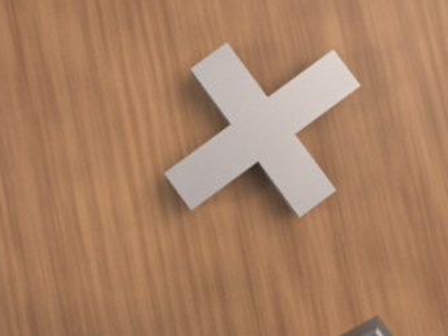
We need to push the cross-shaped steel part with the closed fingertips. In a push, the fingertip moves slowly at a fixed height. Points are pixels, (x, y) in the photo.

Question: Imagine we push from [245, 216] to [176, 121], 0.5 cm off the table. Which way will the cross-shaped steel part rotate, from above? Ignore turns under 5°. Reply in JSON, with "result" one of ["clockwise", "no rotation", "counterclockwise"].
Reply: {"result": "clockwise"}
